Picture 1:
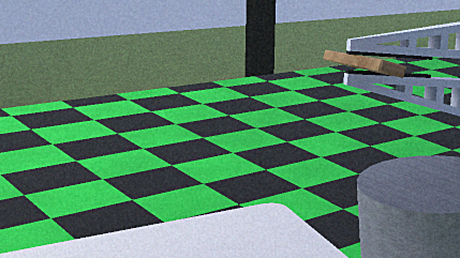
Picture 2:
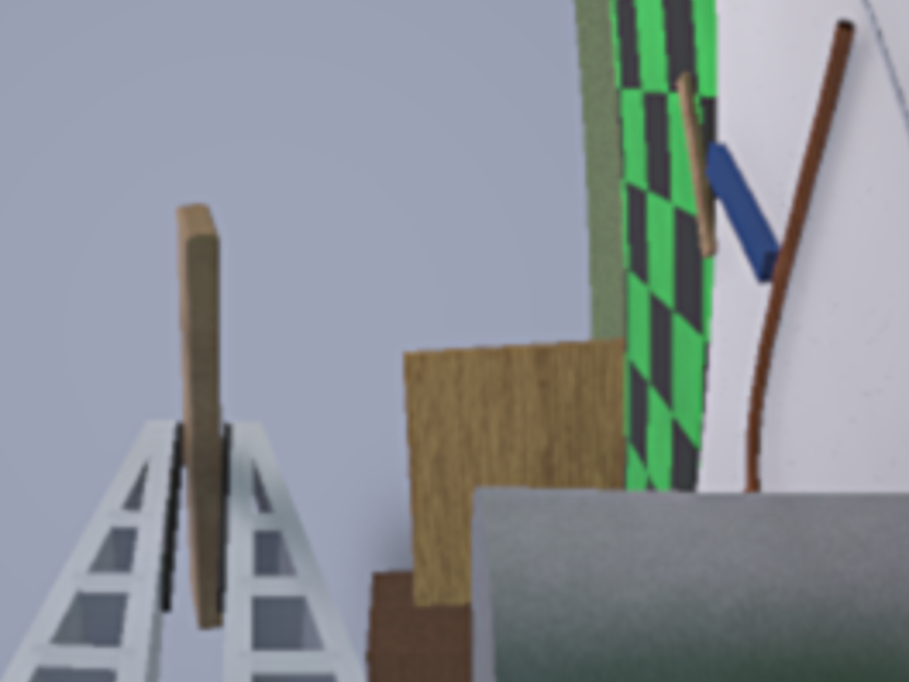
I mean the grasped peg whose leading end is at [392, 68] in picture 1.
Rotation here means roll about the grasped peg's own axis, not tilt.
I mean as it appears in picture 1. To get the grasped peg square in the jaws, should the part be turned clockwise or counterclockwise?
counterclockwise

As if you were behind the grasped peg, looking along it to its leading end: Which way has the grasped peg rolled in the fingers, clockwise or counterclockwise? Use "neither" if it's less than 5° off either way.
counterclockwise
